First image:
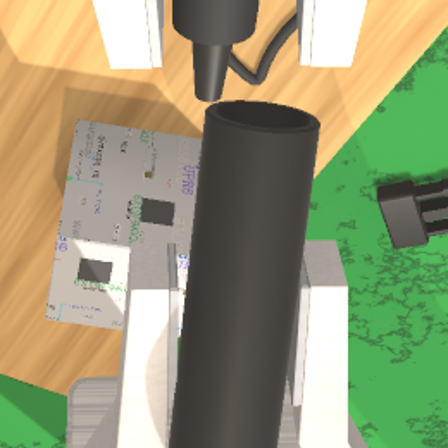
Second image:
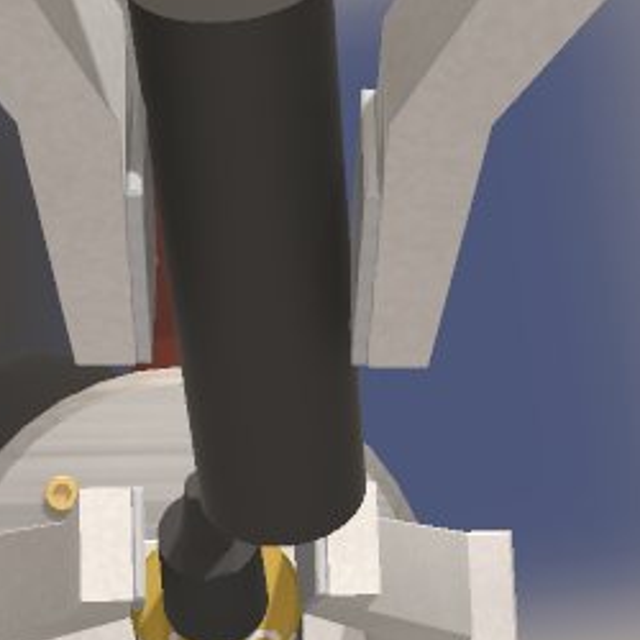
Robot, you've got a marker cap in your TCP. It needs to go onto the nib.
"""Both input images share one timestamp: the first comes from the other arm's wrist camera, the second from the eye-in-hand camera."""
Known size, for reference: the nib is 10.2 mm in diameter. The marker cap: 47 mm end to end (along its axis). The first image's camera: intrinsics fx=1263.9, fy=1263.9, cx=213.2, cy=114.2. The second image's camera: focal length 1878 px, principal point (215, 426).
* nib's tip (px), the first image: (208, 94)
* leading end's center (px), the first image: (263, 114)
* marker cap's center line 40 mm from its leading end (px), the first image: (226, 419)
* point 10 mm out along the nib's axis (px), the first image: (202, 165)
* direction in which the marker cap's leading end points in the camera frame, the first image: [0.11, -0.96, -0.25]
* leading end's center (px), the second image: (283, 490)
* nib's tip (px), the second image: (202, 485)
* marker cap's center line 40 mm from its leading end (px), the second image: (237, 65)
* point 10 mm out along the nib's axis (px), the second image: (195, 427)
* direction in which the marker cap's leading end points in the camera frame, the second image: [0.10, 0.75, 0.65]
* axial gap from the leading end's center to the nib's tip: 4.5 mm
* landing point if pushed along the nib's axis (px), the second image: (284, 515)
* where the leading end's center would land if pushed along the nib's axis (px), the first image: (266, 82)

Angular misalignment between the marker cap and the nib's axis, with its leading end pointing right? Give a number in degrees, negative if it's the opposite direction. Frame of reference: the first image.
+1

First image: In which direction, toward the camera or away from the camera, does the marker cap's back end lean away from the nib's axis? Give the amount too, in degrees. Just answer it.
toward, 19°

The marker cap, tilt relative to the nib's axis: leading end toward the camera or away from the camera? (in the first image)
away

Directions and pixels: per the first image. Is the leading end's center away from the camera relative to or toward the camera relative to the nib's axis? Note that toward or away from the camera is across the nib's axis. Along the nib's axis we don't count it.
away

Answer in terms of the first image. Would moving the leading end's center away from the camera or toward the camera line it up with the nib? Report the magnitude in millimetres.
toward, 3.9 mm

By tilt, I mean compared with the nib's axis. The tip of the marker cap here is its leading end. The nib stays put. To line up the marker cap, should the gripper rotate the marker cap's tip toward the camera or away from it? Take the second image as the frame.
Rotate the tip 19° away from the camera.
